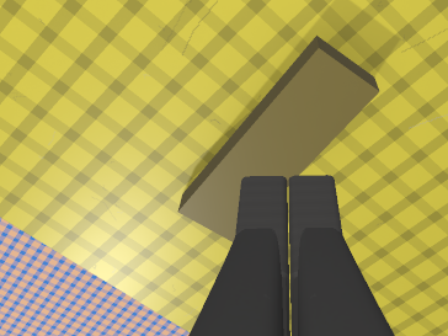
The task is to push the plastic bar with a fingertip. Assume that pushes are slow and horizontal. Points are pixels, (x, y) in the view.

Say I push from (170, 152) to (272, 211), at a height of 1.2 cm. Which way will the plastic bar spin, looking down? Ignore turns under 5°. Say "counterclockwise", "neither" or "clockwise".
counterclockwise
